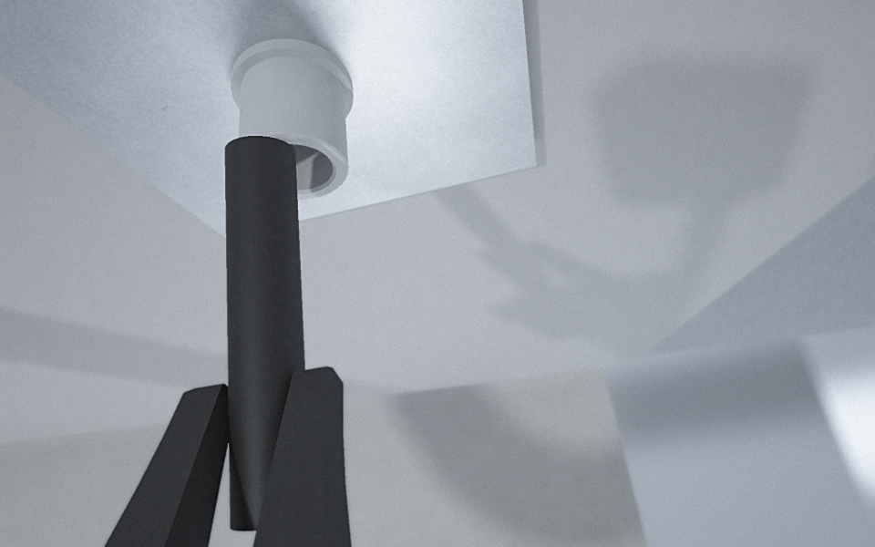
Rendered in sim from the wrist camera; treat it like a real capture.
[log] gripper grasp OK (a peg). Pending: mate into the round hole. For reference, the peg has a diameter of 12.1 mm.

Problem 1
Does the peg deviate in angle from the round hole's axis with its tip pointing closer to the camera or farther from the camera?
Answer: closer

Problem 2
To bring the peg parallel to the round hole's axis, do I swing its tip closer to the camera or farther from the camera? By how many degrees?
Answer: farther, 11.3 deg

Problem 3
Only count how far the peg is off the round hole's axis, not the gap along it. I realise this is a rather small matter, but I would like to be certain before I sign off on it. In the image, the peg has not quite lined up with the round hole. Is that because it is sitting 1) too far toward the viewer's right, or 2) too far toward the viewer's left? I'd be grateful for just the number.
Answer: 2

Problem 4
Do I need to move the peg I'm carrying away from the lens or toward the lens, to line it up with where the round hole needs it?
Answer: I need to move it away from the lens.
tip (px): (260, 152)
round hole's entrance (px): (294, 171)
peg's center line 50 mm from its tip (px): (269, 441)
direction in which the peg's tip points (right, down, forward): [-0.10, -0.97, 0.21]
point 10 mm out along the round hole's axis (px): (294, 212)
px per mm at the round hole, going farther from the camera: 2.9
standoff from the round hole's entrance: 5 mm
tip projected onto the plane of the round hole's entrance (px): (261, 132)
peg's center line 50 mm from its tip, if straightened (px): (252, 440)
